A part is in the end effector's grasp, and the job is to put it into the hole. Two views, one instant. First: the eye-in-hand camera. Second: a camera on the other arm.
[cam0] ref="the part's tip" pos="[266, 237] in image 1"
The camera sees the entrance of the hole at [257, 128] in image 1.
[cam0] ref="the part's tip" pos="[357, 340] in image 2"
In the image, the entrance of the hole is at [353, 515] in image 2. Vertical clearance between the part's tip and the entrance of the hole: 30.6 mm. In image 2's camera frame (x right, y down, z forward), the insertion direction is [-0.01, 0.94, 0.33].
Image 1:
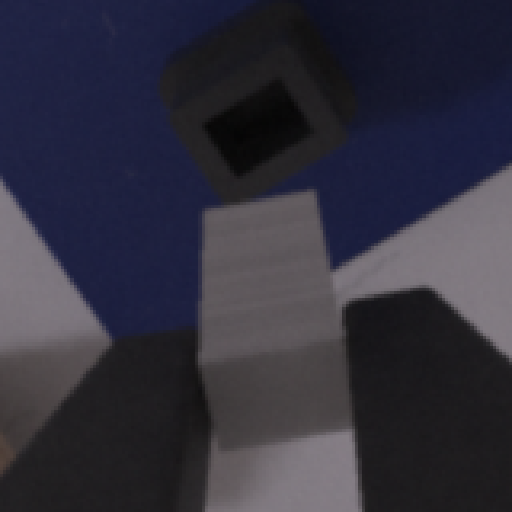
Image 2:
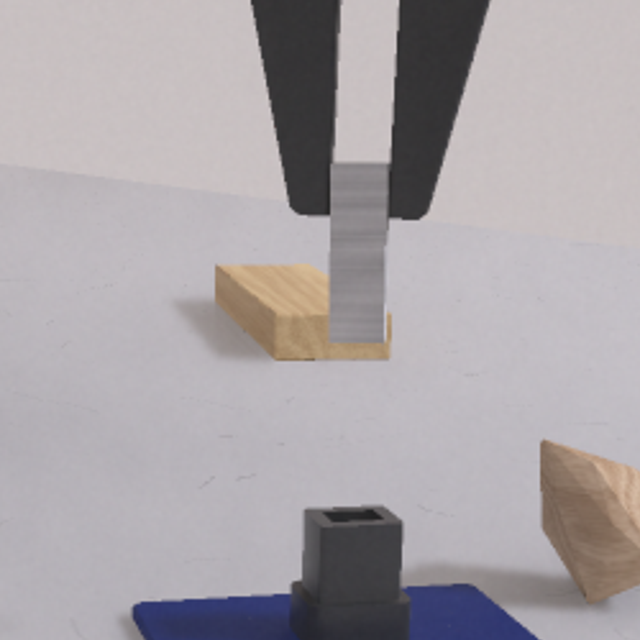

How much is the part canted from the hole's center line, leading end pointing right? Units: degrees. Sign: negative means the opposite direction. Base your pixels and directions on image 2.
1
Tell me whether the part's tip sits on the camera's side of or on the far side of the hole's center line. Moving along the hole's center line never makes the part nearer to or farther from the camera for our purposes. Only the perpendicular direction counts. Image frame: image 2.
Far side
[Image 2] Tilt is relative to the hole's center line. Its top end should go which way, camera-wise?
Toward the camera.
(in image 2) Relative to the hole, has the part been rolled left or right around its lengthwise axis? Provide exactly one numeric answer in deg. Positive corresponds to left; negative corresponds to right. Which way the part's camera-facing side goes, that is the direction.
21
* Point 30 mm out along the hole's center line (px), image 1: [257, 222]
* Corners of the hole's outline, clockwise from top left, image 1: [200, 124], [279, 76], [315, 132], [236, 179]
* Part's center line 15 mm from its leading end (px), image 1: [272, 309]
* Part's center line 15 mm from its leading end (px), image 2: [359, 251]
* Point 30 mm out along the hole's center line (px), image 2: [359, 345]
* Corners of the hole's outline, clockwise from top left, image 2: [321, 512], [373, 509], [385, 519], [332, 522]
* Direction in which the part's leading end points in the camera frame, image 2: [0.01, 0.95, 0.30]
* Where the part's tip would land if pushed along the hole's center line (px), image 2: [350, 513]
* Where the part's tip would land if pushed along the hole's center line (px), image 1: [265, 139]
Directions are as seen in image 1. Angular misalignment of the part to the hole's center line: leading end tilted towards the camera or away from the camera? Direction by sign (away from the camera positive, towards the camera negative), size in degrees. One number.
-1
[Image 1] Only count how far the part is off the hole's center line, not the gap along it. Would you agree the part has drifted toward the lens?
No
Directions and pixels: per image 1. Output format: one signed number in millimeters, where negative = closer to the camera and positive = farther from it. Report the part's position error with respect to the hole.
1
